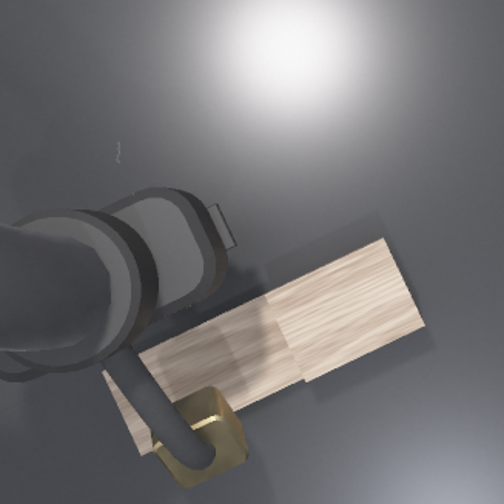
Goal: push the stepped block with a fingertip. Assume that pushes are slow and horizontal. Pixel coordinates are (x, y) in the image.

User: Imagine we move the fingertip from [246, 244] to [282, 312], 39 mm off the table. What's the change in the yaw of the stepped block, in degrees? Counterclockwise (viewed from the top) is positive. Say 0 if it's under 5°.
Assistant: 0
